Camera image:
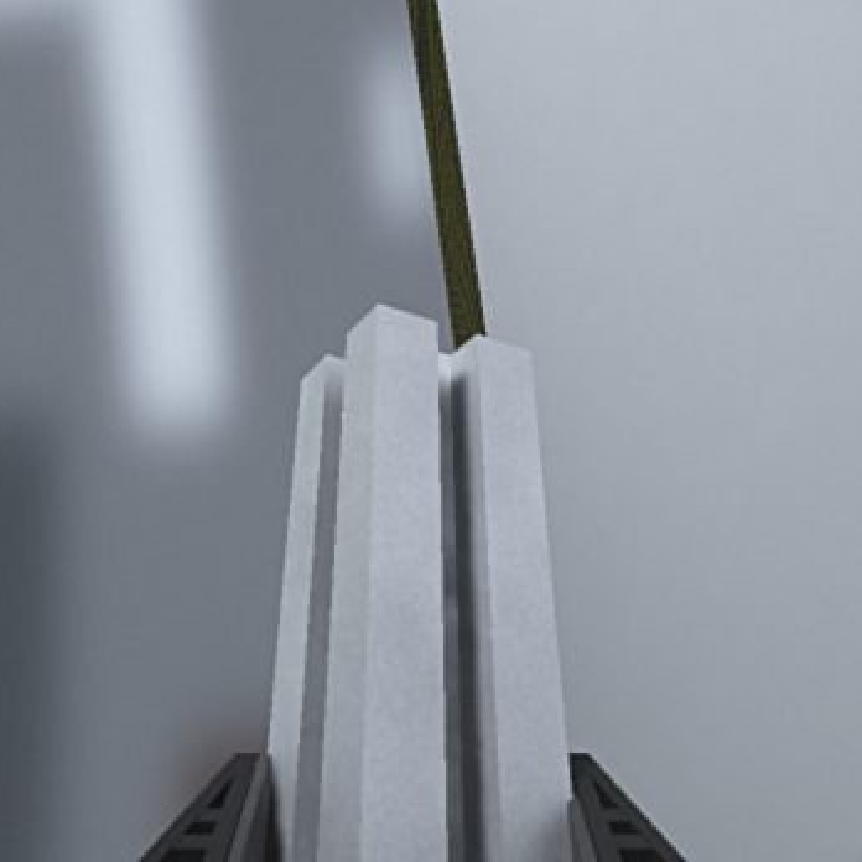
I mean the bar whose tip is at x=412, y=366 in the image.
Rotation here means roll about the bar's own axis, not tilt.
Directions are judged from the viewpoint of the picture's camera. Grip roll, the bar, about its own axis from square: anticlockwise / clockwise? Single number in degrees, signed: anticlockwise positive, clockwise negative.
-30
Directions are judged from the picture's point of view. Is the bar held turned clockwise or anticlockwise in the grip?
clockwise
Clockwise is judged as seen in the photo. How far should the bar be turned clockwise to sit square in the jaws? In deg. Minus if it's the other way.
-30
